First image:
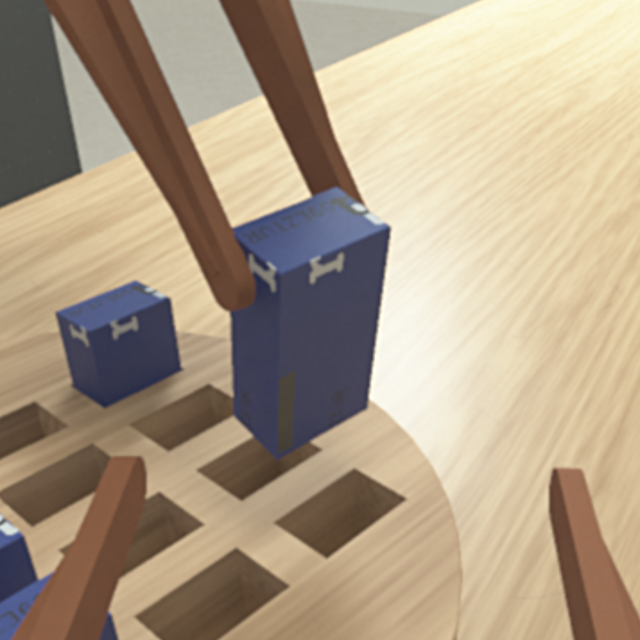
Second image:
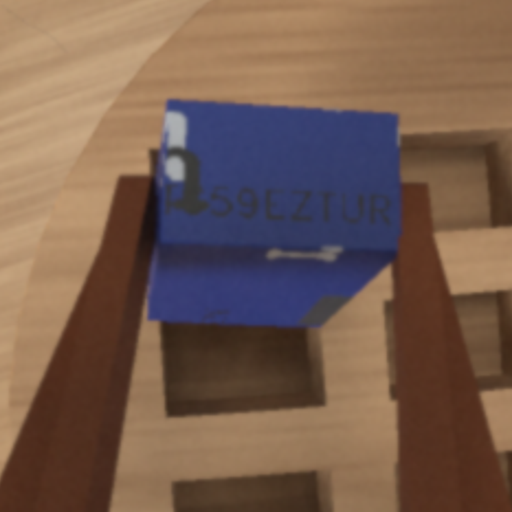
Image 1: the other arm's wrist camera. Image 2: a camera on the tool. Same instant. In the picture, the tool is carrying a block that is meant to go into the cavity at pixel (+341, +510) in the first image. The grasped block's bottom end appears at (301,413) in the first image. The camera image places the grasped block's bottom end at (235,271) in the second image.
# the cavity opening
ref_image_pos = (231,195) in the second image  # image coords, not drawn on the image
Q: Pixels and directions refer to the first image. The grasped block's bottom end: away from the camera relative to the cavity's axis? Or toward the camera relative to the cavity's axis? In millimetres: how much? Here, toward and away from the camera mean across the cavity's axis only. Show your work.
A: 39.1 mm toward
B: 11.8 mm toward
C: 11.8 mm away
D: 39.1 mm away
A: Tip at (301,413), cavity at (341,510)
Gap along the axis ≈ 24.3 mm
Pushed straight in, it lands at (305,484)
Its miss has a component of 28.0 px away from the camera
Scale that way ≈ 2.37 px/mm
Offset = 28.0 / 2.37 = 11.8 mm
=> C

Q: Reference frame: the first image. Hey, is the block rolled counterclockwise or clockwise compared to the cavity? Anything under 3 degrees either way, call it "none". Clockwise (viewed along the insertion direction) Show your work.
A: Across its tip, its midline runs from (255,438) to (345,389)
Matched to the cavity, that would run from (258,442) to (341,386)
So it's rolled about 6° clockwise
=> Clockwise

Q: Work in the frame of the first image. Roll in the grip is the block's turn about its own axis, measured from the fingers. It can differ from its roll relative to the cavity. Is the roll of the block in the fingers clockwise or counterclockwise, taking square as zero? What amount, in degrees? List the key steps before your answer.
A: Across its tip, its midline runs from (255,438) to (345,389)
Square in the fingers, that would run from (254,437) to (346,390)
So it's rolled about 1° counterclockwise
=> Counterclockwise, 1 degree

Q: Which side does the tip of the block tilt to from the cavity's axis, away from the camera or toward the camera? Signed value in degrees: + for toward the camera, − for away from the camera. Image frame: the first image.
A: -11

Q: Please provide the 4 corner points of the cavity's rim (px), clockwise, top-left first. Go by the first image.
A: (272,522), (354,467), (407,498), (326,559)

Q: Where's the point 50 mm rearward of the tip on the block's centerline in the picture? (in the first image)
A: (309,257)

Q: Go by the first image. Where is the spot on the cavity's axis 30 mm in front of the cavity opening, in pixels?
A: (339,420)

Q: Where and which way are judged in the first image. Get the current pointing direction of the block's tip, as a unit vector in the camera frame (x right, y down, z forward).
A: [-0.09, 0.67, 0.74]

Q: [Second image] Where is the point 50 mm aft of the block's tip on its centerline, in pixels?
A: (275,191)

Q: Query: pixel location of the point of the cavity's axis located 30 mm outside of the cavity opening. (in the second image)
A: (237,181)

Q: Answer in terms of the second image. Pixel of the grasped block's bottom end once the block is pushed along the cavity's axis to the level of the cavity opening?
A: (230,272)

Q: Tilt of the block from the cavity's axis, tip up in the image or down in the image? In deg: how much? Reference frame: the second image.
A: Down, 12 degrees
